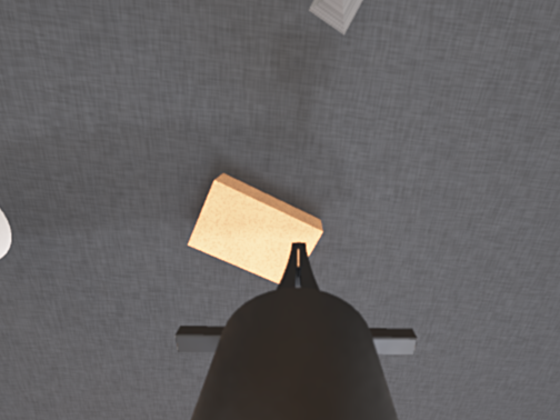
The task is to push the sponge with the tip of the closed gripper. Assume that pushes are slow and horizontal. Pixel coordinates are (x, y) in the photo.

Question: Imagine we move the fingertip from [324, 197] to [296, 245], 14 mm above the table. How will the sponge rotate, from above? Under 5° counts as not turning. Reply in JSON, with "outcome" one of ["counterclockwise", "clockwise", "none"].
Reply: {"outcome": "clockwise"}
